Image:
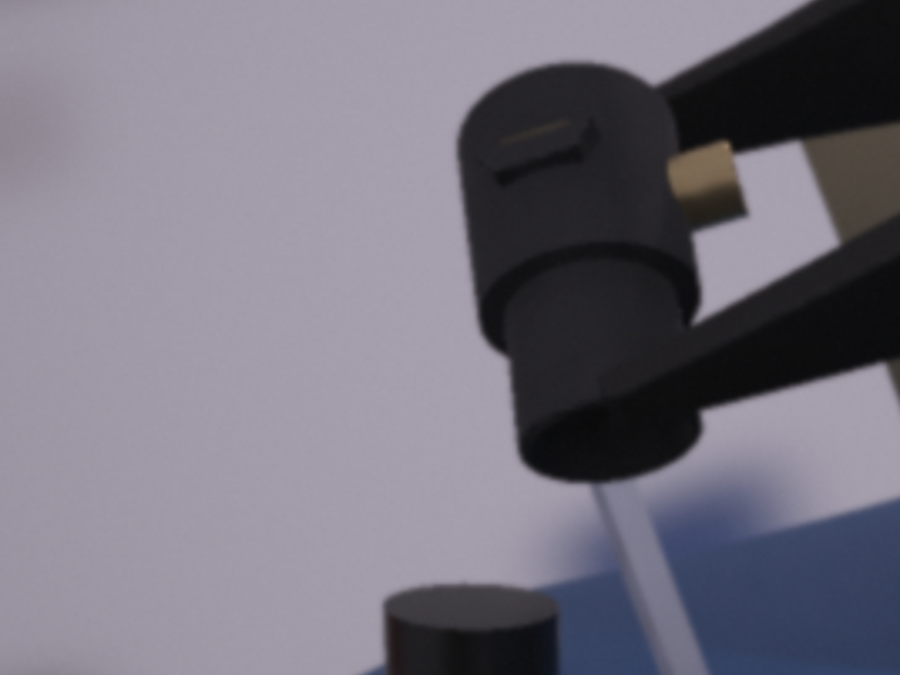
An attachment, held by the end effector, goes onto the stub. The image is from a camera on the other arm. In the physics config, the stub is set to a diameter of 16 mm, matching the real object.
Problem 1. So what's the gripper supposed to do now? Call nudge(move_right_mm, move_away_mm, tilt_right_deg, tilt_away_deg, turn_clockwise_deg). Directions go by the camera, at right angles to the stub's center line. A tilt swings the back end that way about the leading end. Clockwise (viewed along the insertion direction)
nudge(-13.7, -18.8, 7, -34, 0)
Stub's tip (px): (471, 604)
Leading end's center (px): (611, 444)
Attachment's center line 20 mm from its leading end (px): (588, 294)
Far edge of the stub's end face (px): (477, 583)
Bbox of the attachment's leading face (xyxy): [517, 397, 703, 485]
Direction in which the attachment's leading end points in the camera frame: [0.17, 0.79, -0.59]
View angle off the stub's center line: 75 degrees
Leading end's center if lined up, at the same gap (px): (470, 463)
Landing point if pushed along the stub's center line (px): (609, 561)
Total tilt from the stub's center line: 34 degrees
